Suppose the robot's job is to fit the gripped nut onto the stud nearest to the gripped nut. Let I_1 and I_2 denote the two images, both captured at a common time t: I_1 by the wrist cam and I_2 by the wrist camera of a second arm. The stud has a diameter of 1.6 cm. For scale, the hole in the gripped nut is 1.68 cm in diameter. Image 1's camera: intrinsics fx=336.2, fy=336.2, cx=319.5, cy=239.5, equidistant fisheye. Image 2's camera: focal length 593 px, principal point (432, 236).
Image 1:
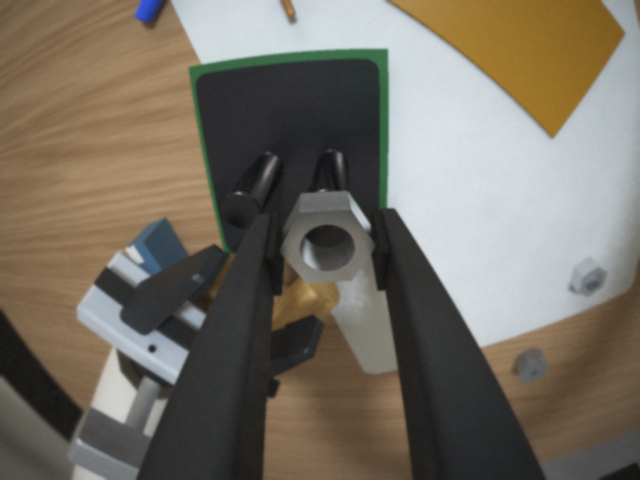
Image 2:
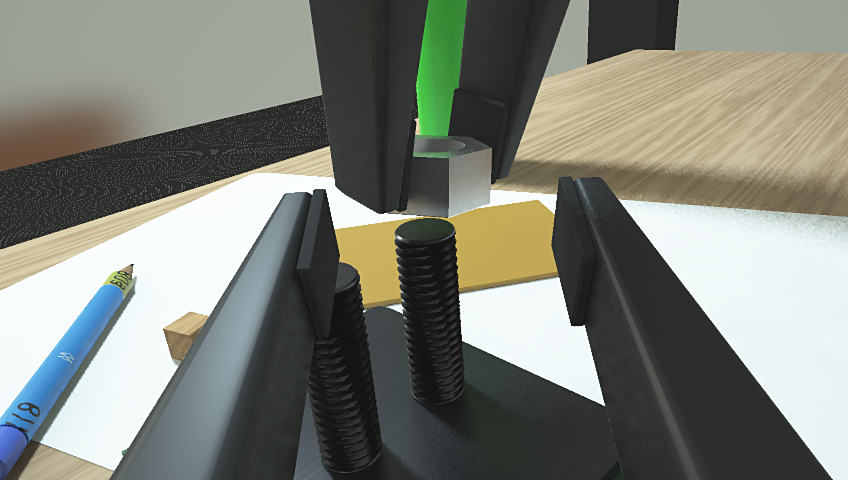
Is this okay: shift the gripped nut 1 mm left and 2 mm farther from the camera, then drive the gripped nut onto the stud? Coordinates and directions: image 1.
Not yet. That move goes the wrong way. Tilt the gripped nut's tail end 5.2° left, pivoting on its leading end. Shift the gripped nut 1 mm left and 2 mm closer to the camera. Then slide it straight on.
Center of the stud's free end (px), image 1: (325, 210)
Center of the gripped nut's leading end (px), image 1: (326, 226)
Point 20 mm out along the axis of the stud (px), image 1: (321, 239)
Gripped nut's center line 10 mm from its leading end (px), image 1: (327, 242)
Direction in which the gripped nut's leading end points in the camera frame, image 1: [-0.01, -0.53, 0.85]
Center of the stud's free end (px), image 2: (424, 228)
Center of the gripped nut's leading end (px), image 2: (430, 200)
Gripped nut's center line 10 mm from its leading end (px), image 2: (430, 160)
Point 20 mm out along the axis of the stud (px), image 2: (418, 151)
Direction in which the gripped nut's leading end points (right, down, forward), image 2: [0.01, 0.94, 0.34]
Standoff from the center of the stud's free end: 8 mm
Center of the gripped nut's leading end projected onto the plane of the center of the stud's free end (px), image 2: (432, 230)
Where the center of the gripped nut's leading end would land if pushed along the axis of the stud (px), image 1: (327, 215)
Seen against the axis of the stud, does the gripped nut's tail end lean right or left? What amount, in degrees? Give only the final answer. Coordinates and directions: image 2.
Right, 3.9°
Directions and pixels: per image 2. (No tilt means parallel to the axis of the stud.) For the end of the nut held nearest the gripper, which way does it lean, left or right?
right
